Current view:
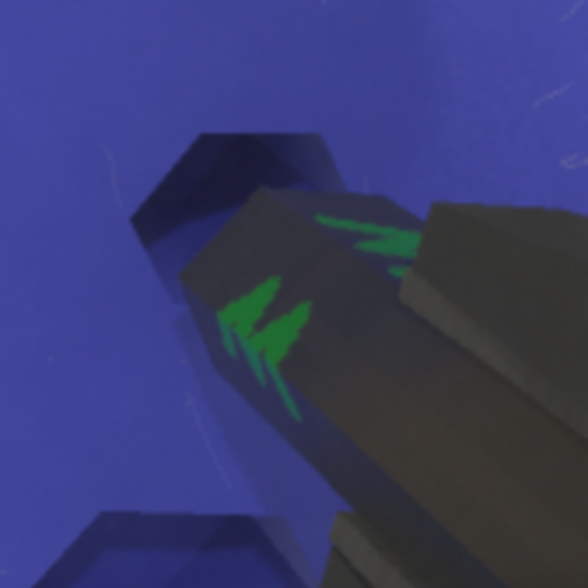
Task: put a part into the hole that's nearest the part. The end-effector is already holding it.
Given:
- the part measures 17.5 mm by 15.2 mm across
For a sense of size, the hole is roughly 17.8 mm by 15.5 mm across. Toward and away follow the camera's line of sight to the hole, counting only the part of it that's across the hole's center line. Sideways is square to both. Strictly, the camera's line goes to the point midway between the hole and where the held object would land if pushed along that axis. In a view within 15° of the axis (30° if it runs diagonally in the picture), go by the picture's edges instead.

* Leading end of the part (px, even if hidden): (290,278)
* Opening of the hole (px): (244,220)
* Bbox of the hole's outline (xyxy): [134, 132, 357, 305]
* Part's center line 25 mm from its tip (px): (540,481)
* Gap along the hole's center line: 8.6 mm
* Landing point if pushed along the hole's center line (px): (234,227)
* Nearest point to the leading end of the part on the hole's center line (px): (302,272)

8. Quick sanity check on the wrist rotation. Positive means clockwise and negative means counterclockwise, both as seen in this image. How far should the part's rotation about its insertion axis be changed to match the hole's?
-4.3°

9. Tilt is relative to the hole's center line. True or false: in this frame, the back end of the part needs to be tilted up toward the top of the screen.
False

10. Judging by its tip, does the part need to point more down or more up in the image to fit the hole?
up

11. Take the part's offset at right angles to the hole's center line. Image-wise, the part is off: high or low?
Low

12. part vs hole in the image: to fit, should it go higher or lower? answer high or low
high
